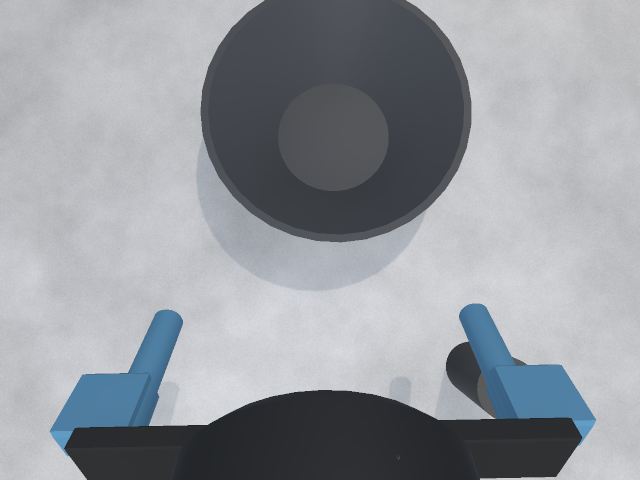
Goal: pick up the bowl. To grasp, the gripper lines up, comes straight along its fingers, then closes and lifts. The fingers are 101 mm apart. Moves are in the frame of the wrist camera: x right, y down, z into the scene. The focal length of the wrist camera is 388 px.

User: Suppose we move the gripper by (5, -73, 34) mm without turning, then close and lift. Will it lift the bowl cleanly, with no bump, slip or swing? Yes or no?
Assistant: No

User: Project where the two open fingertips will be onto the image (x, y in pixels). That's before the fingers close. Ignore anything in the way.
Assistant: (221, 141) and (443, 137)

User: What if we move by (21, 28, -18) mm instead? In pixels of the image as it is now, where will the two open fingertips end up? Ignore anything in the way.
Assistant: (229, 415) and (544, 409)

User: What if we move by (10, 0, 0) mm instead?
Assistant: (211, 317) and (485, 311)

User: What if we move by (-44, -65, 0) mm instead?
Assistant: (63, 141) and (337, 136)

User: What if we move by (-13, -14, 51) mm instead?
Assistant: (192, 268) and (395, 264)

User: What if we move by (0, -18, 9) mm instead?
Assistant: (192, 265) and (449, 260)
